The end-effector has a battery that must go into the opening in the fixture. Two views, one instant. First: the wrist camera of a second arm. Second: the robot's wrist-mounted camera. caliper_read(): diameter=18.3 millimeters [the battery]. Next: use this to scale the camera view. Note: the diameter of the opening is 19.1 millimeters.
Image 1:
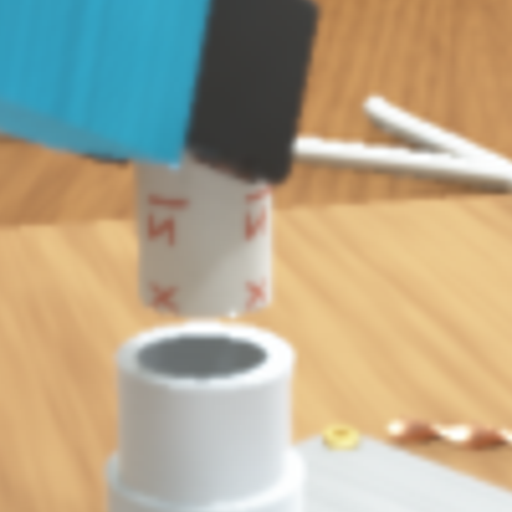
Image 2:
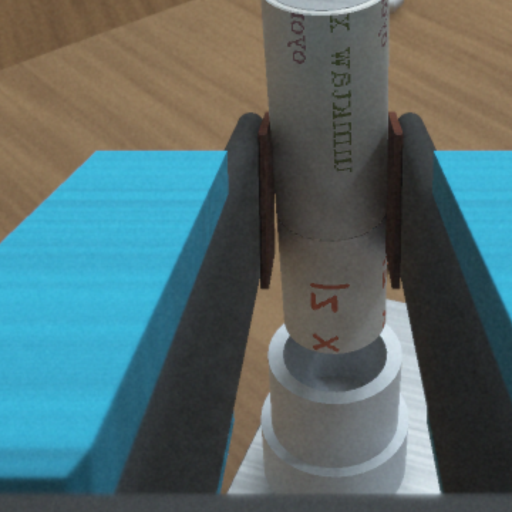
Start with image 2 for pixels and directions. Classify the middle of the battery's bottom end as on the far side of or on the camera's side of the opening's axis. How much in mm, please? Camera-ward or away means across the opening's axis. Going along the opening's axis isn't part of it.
far side, 0.8 mm
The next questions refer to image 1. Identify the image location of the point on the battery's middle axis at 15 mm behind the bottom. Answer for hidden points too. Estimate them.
[203, 192]
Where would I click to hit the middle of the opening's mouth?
[203, 355]
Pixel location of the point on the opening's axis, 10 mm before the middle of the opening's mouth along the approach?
[203, 286]
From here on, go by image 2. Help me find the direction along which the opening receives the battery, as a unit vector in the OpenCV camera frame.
[0.00, 0.80, 0.60]
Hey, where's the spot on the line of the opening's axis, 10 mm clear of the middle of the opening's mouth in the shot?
[335, 312]
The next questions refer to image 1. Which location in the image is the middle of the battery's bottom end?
[205, 299]
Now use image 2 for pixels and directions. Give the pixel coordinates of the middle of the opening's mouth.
[335, 352]
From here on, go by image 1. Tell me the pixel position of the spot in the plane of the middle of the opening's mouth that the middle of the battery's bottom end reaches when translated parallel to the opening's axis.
[206, 353]
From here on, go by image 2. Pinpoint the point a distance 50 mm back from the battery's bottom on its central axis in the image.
[327, 75]
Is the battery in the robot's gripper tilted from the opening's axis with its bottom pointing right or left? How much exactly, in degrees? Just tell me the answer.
right, 1°
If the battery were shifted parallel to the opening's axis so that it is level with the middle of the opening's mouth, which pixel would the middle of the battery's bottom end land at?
[335, 349]
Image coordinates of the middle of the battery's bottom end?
[335, 318]
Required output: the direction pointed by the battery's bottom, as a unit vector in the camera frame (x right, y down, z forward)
[0.03, 0.80, 0.60]
